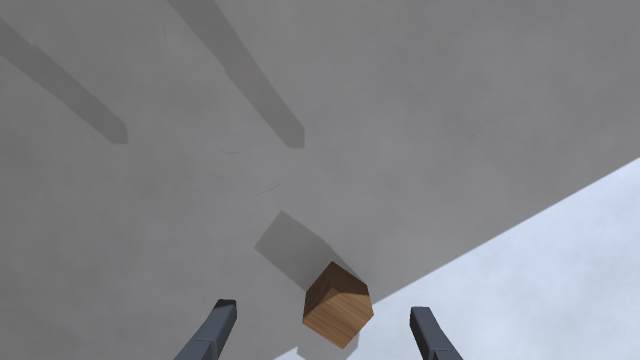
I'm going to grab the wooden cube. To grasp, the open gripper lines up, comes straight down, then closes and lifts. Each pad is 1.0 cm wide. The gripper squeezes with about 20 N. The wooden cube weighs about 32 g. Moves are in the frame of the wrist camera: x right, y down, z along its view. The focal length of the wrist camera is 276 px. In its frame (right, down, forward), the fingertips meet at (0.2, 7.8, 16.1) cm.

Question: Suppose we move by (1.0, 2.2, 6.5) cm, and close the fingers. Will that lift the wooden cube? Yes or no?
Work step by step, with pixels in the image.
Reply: Open fingertips: (273, 298) and (396, 303)
Their height above the table: 1.3 cm
Way in: clear.
The fingers overlap it by 2.4 cm from their tips.
Width at the pads: 4.7 cm
Once gripped, the pads press on it about 10° from head-on.
Weight: about 32 g
Center of mass: (336, 302), 0.3 cm horizontally from the middle of where it's gripped
The pads can hold that.
Answer: Yes

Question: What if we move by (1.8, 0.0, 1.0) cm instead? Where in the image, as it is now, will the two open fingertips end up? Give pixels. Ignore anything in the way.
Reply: (270, 301) and (433, 307)

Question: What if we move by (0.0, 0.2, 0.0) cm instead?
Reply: (237, 312) and (409, 318)

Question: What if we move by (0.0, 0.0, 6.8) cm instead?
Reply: (261, 271) and (382, 275)

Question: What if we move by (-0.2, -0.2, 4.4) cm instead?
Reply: (251, 278) and (387, 283)

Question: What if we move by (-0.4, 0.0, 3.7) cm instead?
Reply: (247, 285) and (387, 290)

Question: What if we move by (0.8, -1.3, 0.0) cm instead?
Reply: (250, 287) and (423, 294)

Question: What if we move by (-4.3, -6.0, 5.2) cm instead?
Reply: (201, 200) and (331, 204)
